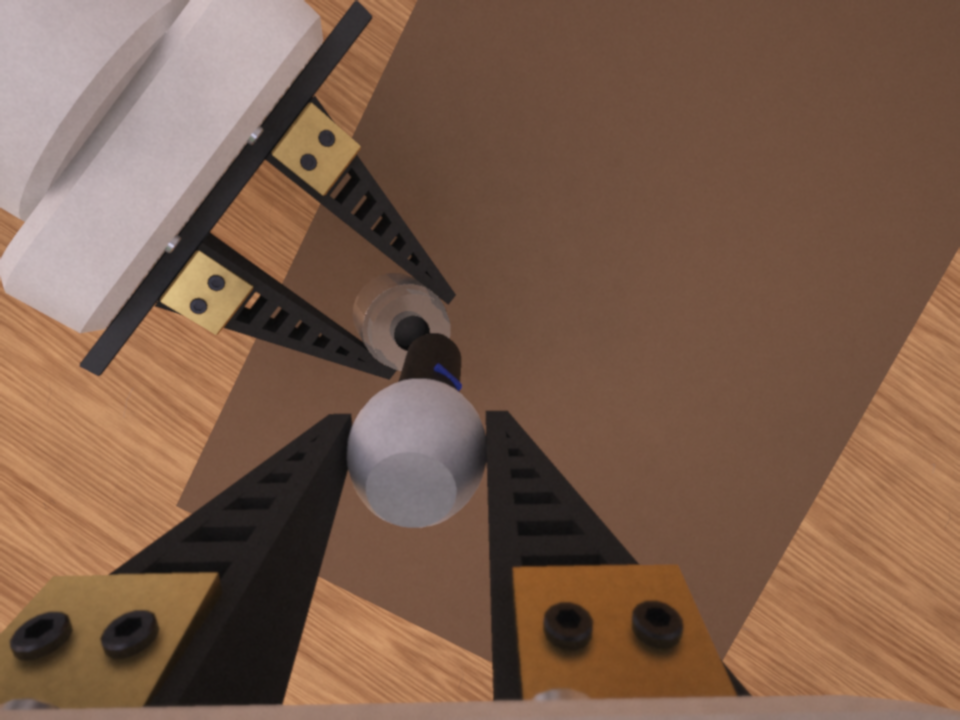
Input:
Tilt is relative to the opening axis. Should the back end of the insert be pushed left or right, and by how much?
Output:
Right, 21°

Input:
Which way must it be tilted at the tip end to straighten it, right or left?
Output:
left

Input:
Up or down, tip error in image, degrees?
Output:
Up 2°

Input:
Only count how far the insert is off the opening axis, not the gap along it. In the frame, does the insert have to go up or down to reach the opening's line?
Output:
It has to go down in the frame.
